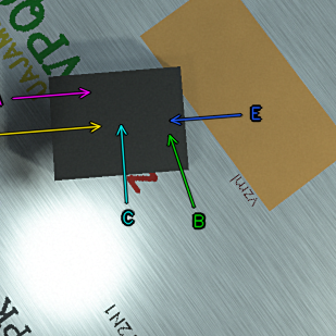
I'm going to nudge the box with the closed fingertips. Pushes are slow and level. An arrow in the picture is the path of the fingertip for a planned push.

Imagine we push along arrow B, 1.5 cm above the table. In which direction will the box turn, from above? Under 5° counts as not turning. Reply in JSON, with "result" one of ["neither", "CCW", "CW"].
{"result": "CCW"}
